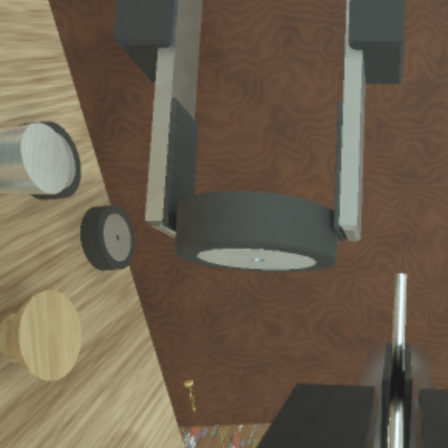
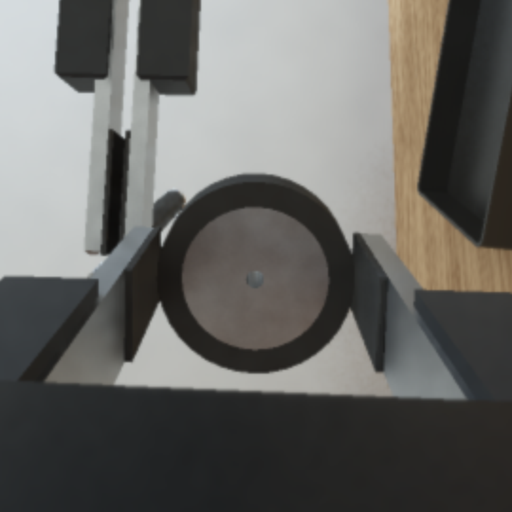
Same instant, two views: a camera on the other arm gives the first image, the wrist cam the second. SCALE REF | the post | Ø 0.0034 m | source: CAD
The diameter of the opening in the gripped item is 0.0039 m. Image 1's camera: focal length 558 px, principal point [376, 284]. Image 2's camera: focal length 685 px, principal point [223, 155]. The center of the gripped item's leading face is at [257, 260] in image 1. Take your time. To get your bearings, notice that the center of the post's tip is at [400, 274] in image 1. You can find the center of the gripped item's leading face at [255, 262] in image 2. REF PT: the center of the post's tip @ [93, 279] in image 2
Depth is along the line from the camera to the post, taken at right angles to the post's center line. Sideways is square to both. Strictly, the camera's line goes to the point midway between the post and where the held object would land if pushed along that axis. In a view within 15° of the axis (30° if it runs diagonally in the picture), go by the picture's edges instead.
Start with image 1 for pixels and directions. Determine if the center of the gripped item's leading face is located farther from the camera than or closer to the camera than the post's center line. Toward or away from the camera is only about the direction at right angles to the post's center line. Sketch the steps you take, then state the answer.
Image 1: leading end at [257, 260], post at [400, 274]
Image 2: leading end at [255, 262], post at [93, 279]
Let g be the gap along the axis, d the offset away from image 1's camera, and s the offset to the right in image 1
s ≈ -39.4 mm
In image 1 it looks 2.6 mm out along the axis: 1.0 g - 0.09 d - 0.01 s = 2.6
In image 2 it looks 23.8 mm across the axis (down is positive): 0.78 d - 0.63 s = 23.8
Solving: g = 2.1 mm, d = -1.3 mm
Final answer: closer

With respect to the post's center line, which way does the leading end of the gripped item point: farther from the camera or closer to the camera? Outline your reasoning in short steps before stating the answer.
Leading end at [257, 260]
10 mm back along its center line: [259, 224]
If it were straight, that would be at [259, 223]
The difference has a component of 0.5 px farther from the camera
At about 0.79 px/mm, that's 0.5 / 0.79 = 0.6 mm
Its tail end leans asin(0.6 / 10) = 3° that way, so its leading end points closer to the camera
Final answer: closer

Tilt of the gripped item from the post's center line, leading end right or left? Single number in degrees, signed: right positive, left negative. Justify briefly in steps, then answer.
Leading end at [257, 260]
10 mm back along its center line: [259, 224]
If it were straight, that would be at [259, 223]
The difference has a component of 0.2 px left
At about 3.71 px/mm, that's 0.2 / 3.71 = 0.1 mm
Its tail end leans asin(0.1 / 10) = 1° that way, so its leading end points right
Final answer: +1

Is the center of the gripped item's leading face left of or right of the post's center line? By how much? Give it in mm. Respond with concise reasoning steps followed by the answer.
Leading end at [257, 260], post at [400, 274]
Gap along the axis ≈ 2.0 mm
Pushed straight on, it lands at [257, 267]
Its miss has a component of 143.5 px left
Scale that way ≈ 3.64 px/mm
Offset = 143.5 / 3.64 = 39.4 mm
Final answer: 39.4 mm left
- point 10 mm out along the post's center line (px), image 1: [401, 238]
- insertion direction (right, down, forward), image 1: [-0.04, 1.00, -0.07]
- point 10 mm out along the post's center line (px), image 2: [82, 289]
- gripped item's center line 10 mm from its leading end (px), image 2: [255, 275]
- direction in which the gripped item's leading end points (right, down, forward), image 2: [0.05, -0.13, 0.99]
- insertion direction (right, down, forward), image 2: [0.06, -0.07, 1.00]
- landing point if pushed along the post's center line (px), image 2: [255, 260]

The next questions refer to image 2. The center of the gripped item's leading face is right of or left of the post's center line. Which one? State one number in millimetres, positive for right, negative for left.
+31.3
